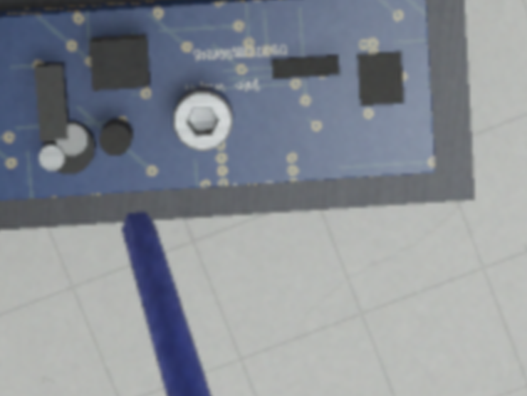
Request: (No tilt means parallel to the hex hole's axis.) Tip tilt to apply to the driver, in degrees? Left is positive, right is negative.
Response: -8°

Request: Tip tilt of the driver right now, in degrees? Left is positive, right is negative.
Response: +8°

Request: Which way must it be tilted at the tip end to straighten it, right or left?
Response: right

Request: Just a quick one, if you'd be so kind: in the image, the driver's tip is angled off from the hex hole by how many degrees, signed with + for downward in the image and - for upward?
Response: -3°

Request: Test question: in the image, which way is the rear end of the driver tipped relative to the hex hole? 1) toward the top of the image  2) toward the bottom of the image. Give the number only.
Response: 2

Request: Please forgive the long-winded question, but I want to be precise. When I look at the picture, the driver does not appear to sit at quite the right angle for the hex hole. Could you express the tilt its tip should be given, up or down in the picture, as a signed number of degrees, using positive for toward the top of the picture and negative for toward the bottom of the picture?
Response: -3°

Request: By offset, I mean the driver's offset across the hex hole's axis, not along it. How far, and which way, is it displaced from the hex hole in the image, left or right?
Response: 5 mm left

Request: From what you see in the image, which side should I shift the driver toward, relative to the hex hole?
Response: The right

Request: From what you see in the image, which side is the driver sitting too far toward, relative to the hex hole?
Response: The left

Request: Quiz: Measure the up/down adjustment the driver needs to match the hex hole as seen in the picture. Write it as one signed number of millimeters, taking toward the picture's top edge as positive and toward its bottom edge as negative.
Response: -1 mm

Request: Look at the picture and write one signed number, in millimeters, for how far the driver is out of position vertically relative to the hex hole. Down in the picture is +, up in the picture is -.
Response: -1 mm

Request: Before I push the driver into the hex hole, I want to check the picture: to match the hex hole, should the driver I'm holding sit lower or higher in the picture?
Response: lower
